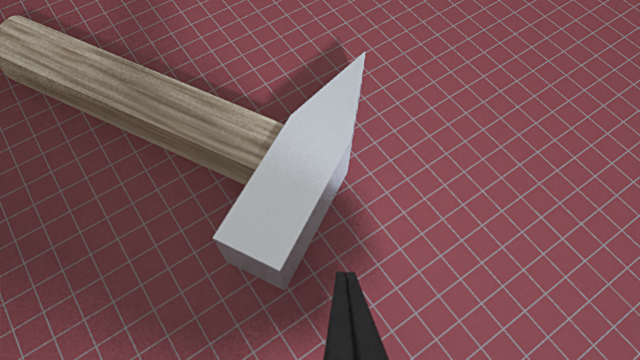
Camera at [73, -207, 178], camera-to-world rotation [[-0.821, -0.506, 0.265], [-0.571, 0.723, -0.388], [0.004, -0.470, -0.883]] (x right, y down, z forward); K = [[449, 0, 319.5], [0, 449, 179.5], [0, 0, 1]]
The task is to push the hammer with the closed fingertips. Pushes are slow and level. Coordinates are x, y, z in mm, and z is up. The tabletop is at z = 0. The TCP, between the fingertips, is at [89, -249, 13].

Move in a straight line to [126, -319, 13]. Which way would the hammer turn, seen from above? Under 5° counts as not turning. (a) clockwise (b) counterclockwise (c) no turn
c

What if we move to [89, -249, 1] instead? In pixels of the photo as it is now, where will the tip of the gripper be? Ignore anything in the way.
[343, 294]

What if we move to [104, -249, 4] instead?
[312, 271]
